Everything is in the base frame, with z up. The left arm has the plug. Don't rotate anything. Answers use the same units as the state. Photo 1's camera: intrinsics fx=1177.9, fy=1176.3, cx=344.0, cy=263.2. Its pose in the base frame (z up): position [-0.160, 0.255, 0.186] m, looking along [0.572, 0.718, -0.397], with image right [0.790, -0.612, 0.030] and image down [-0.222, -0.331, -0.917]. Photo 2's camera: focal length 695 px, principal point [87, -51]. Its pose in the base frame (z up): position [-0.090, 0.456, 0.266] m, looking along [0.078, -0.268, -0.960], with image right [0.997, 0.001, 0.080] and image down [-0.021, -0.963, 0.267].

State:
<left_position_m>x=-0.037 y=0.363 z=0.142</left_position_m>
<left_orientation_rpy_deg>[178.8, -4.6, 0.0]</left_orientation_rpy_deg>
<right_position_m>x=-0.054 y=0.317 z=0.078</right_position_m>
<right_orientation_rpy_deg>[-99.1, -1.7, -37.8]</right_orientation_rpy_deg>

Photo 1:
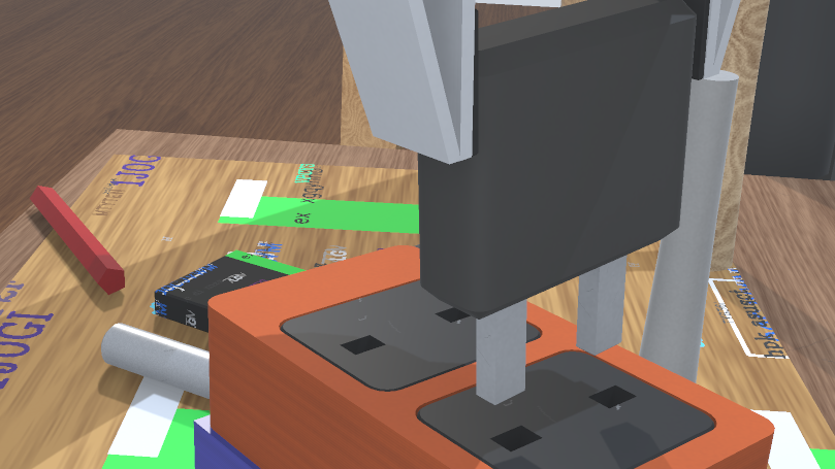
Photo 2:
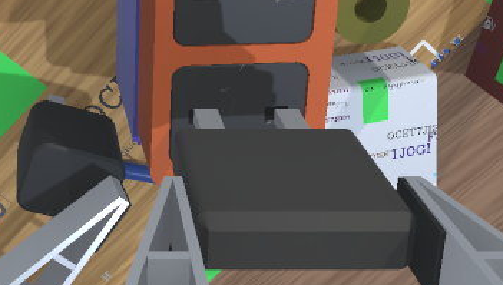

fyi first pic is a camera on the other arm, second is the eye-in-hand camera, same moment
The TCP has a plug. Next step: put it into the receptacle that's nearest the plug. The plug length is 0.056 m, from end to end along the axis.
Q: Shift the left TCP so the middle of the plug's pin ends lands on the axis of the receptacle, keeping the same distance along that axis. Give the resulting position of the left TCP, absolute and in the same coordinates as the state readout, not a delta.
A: x=-0.037 y=0.359 z=0.142
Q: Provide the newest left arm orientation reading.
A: [178.8, -4.6, 0.0]
